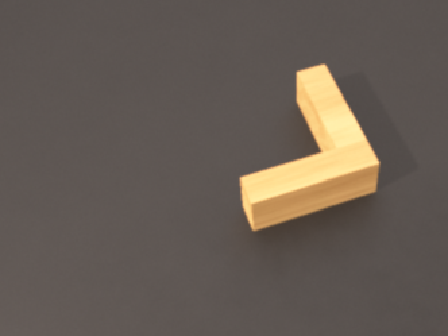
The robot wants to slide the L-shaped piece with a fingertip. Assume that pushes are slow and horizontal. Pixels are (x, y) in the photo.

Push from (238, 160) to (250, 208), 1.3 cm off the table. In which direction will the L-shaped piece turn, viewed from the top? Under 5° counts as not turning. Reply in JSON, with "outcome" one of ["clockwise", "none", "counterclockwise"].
{"outcome": "counterclockwise"}
